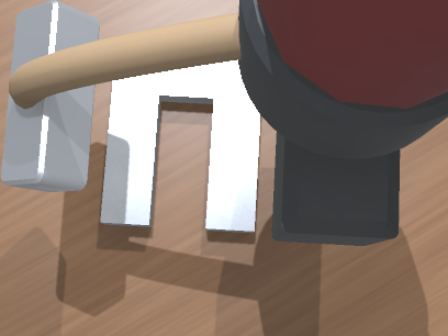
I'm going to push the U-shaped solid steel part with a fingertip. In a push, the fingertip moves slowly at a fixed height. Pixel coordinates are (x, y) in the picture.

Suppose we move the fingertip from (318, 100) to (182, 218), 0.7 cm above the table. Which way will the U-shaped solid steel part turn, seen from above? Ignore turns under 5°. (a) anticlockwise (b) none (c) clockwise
c
